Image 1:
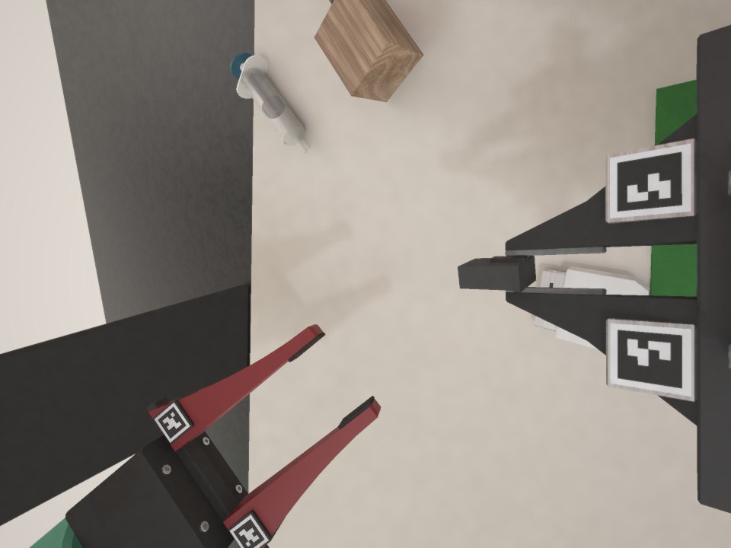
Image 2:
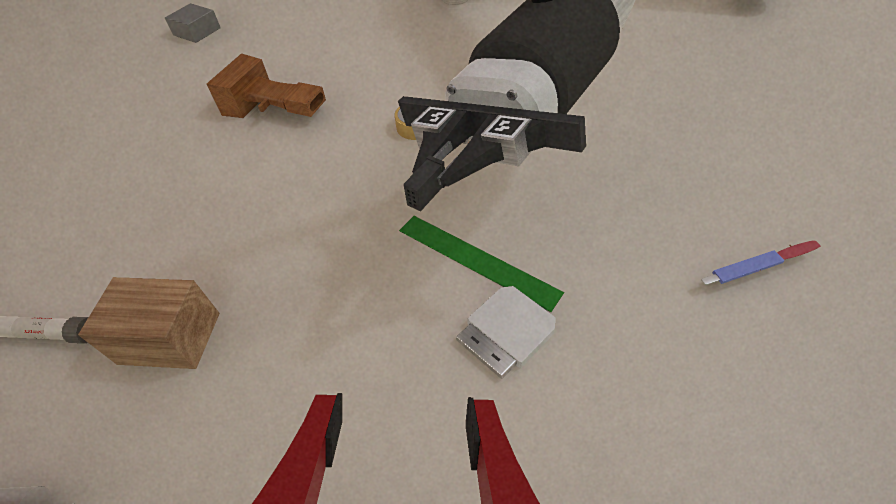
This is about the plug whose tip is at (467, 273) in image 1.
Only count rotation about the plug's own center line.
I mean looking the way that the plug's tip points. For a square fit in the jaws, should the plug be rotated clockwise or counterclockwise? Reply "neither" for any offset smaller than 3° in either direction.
Clockwise
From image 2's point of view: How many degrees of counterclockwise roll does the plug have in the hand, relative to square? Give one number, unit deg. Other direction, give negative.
-13
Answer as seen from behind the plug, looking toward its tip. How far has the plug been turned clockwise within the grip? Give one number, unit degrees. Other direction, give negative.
-13
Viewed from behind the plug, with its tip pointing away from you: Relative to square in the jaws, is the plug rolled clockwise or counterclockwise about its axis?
Counterclockwise
